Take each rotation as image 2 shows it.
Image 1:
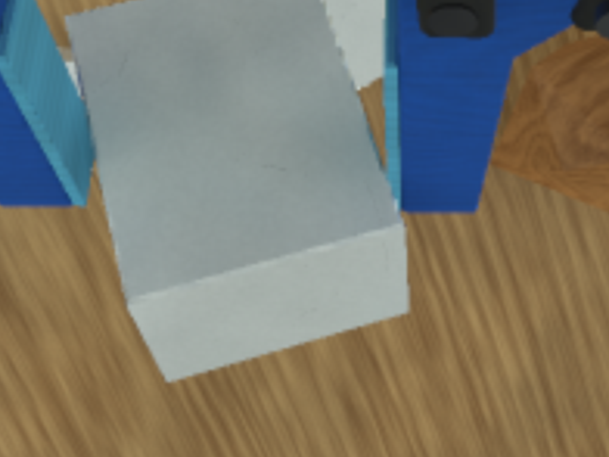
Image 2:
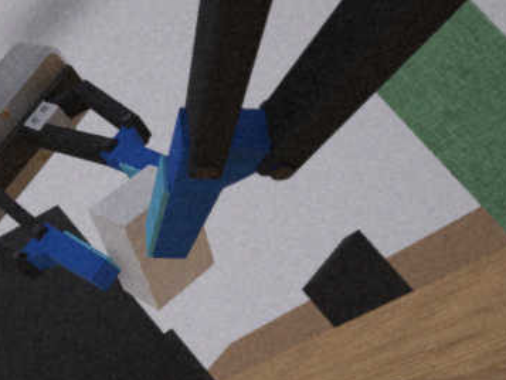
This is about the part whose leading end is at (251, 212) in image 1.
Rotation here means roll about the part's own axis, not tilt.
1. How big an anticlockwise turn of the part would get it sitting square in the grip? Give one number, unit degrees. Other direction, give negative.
18

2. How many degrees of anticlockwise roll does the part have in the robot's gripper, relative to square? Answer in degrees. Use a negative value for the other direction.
-18
